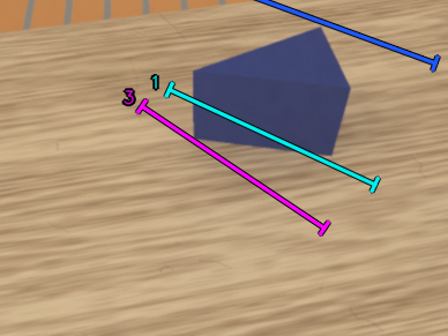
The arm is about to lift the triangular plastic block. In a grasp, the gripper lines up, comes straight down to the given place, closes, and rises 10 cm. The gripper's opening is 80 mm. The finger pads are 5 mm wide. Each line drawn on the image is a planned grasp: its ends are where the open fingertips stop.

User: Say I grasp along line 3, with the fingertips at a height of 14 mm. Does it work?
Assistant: No
